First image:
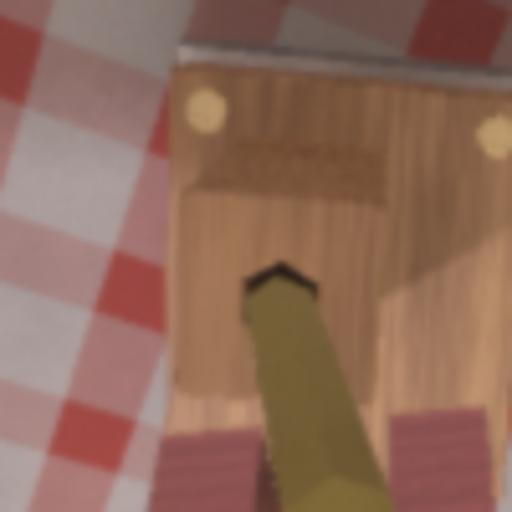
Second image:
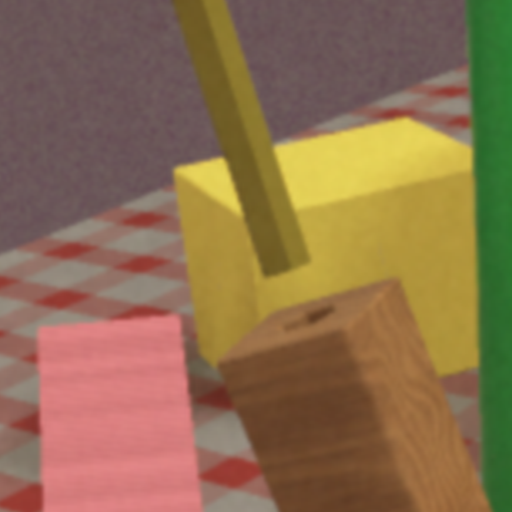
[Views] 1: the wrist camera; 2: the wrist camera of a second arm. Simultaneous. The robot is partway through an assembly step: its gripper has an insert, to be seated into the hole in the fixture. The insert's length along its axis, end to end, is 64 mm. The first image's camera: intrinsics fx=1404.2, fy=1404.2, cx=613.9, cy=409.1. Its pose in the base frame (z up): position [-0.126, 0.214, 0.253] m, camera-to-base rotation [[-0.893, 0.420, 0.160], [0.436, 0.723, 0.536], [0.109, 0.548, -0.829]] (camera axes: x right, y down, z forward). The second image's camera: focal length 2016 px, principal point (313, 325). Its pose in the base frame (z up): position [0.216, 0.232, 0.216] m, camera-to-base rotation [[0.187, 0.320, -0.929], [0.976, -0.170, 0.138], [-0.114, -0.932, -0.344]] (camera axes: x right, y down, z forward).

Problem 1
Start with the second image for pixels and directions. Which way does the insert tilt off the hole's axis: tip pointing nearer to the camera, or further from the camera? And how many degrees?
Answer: Nearer, 7°
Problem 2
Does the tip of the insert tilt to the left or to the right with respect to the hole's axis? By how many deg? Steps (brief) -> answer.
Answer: Tip at (287, 270)
30 mm back along its center line: (225, 81)
If it were straight, that would be at (212, 87)
The difference has a component of 13.3 px to the right
At about 6.64 px/mm, that's 13.3 / 6.64 = 2.0 mm
Its rear end leans asin(2.0 / 30) = 4° that way, so its tip points to the left
Final answer: Left, 4°
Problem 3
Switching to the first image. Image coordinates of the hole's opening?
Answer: (280, 302)
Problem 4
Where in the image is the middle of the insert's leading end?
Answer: (280, 314)
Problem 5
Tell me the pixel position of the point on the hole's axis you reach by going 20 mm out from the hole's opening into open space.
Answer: (263, 345)
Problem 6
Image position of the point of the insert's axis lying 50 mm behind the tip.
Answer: (322, 464)
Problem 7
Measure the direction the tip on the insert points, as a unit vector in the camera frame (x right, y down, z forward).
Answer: [-0.28, -0.29, 0.92]
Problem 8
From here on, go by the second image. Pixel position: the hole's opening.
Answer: (307, 318)
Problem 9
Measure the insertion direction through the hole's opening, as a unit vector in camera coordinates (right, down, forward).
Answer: [0.37, 0.90, 0.21]
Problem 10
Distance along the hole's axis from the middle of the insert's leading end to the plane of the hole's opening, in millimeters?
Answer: 7.9 mm
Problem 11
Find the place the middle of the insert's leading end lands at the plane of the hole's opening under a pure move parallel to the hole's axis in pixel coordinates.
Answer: (306, 317)
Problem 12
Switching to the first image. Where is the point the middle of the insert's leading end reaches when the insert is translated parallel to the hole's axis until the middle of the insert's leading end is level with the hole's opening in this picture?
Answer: (286, 298)
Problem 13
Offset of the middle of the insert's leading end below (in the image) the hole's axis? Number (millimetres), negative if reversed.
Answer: -0.4
